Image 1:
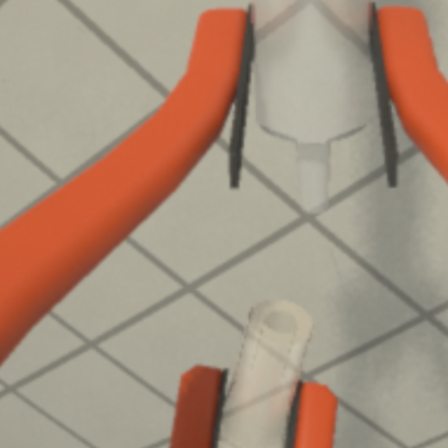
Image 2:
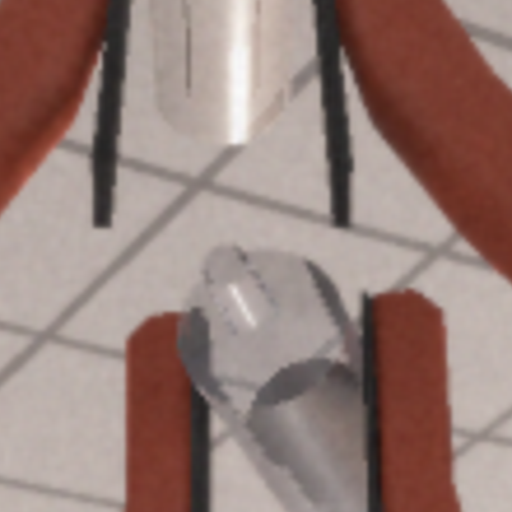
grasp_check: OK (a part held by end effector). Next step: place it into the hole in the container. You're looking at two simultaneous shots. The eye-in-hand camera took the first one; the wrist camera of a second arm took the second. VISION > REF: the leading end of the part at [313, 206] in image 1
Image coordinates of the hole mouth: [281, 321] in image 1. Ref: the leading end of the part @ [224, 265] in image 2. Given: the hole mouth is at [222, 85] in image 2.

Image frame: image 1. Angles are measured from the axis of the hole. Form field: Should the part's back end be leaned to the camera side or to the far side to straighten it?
The back end should be leaned 2.2° to the camera side.
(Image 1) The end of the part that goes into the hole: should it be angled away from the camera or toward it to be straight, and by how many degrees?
Away from the camera, 2.2°
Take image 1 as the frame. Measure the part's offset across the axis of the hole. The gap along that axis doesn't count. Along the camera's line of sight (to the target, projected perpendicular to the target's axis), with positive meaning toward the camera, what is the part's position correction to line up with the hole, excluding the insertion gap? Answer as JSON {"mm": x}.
{"mm": -2}
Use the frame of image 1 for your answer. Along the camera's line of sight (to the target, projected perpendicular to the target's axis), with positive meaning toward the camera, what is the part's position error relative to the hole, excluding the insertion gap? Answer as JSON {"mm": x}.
{"mm": 2}
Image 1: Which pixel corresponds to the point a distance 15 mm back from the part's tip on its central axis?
[312, 106]
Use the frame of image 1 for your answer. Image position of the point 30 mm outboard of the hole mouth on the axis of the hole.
[325, 159]
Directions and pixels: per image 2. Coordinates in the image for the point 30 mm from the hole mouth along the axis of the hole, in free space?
[222, 281]
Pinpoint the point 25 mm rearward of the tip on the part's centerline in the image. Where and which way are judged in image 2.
[286, 372]
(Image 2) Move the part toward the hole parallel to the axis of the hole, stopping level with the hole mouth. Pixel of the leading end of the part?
[225, 108]
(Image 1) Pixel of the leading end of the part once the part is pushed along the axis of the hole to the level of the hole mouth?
[279, 330]
